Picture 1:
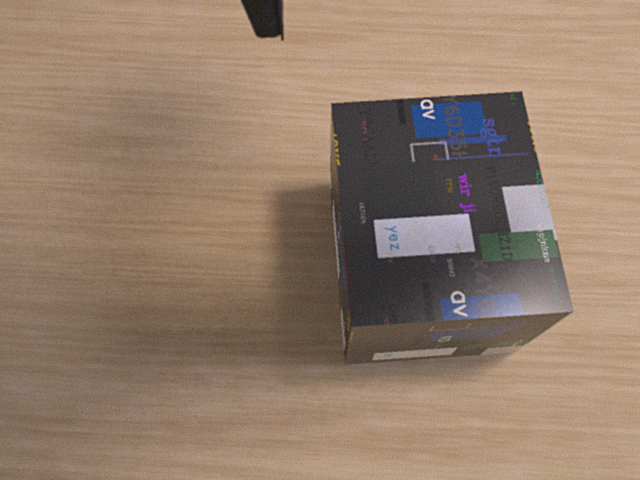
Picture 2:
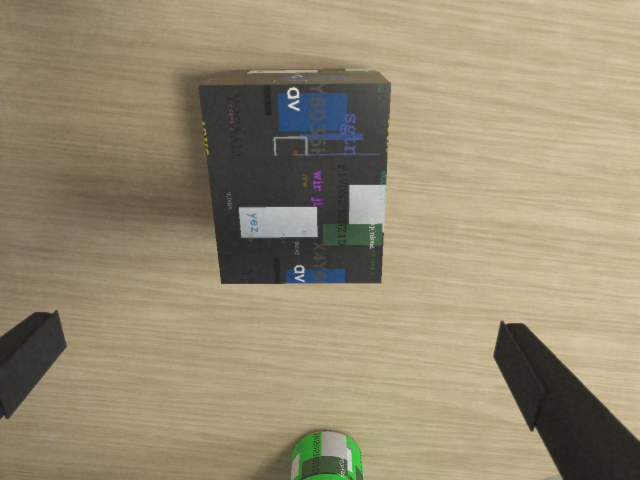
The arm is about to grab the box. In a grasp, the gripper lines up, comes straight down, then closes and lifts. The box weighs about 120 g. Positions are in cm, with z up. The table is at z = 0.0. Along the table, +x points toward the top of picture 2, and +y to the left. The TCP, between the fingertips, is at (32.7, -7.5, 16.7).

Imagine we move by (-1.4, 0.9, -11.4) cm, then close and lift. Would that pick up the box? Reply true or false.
true

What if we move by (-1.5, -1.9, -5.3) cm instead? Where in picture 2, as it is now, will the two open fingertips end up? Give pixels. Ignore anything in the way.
(199, 277) and (495, 284)

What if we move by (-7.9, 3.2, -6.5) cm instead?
(105, 389) and (347, 395)

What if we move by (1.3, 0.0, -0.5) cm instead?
(60, 271) and (498, 281)

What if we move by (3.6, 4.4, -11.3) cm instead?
(76, 105) and (321, 110)
